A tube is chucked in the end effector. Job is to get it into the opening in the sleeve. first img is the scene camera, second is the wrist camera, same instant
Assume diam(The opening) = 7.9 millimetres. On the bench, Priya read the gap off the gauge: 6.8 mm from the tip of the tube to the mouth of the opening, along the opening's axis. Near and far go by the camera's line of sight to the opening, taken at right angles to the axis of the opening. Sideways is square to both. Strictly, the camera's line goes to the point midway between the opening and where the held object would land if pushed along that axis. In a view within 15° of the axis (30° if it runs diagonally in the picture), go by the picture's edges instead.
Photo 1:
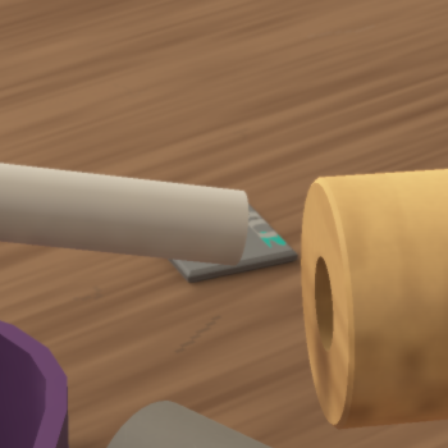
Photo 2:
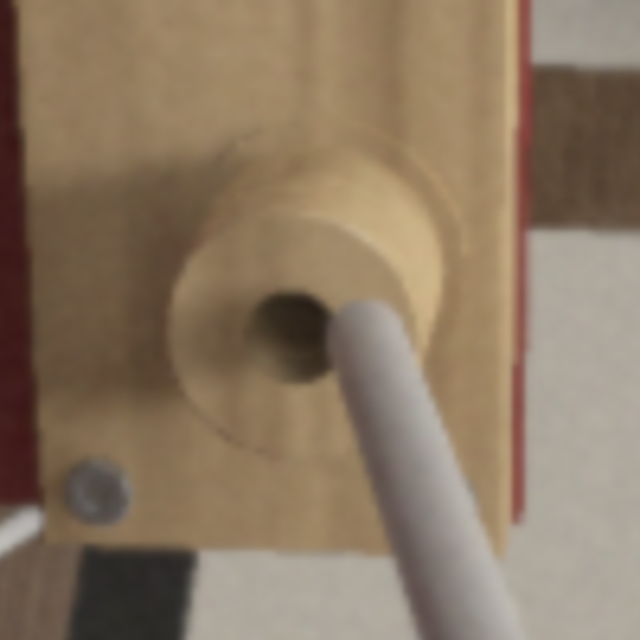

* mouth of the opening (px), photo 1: (323, 303)
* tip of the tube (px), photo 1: (238, 228)
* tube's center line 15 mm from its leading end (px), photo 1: (55, 208)
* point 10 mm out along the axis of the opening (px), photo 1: (203, 313)
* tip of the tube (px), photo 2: (364, 337)
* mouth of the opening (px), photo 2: (293, 338)
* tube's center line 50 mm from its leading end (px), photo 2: (445, 564)
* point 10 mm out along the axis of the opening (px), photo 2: (278, 375)
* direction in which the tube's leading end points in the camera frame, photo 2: [-0.20, -0.43, 0.88]
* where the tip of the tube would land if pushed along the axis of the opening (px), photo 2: (372, 313)
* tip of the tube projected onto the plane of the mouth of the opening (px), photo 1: (320, 222)
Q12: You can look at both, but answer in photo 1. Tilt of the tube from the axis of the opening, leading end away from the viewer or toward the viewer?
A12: away
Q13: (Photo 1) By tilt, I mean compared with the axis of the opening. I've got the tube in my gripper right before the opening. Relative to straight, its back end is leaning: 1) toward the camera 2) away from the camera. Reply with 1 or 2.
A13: 1
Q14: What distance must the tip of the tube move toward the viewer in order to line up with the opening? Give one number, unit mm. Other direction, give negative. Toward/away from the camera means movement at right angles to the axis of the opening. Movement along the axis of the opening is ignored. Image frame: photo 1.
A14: -1.1
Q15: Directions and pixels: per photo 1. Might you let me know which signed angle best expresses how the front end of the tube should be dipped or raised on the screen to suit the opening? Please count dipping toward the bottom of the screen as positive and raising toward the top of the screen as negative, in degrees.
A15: -10°
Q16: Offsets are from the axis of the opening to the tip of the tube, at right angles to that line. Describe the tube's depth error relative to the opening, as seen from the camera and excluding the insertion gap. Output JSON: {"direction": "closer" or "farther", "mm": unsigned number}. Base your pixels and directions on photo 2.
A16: {"direction": "closer", "mm": 4.4}
